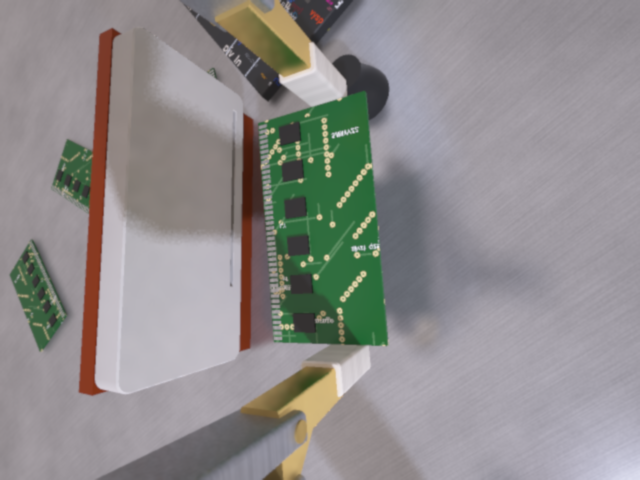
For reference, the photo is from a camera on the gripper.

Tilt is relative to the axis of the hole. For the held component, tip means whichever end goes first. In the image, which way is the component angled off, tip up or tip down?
Tip down
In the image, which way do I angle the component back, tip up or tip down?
Tip up
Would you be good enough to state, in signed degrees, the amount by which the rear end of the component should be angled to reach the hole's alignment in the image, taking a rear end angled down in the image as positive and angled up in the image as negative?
+3°
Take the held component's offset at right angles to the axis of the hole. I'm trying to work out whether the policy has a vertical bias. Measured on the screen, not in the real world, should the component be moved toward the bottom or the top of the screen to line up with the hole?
Top
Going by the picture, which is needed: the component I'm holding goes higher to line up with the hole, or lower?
higher
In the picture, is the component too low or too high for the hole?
It's too low in the picture.
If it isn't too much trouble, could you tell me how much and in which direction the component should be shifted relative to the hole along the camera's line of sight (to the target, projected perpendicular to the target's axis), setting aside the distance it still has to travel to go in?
22.5 mm away from the camera
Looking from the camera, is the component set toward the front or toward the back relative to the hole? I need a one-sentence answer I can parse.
It is set toward the front.
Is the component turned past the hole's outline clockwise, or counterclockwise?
counterclockwise
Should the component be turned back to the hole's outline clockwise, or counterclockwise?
clockwise
